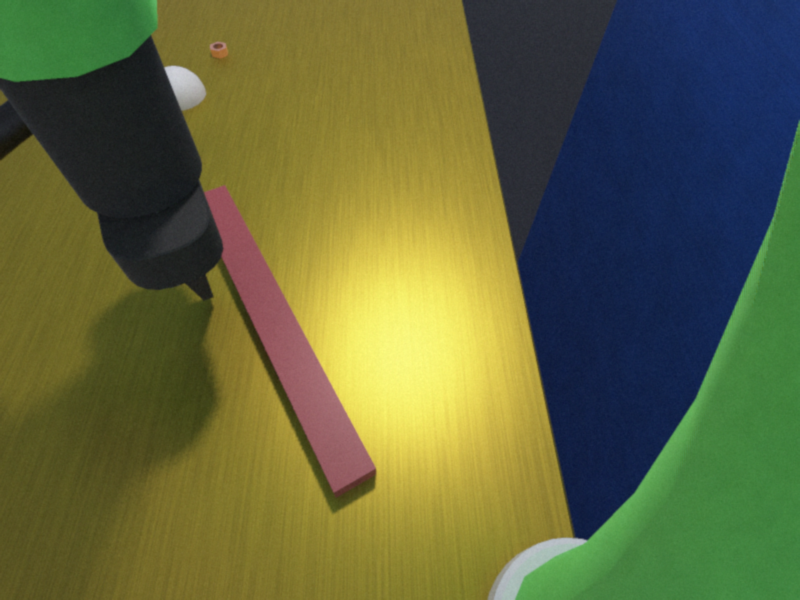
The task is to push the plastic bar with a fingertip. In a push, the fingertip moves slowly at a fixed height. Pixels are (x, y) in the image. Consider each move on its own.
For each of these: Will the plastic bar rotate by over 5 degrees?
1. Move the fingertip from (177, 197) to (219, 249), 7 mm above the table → No.
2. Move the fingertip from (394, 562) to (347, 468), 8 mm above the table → No.
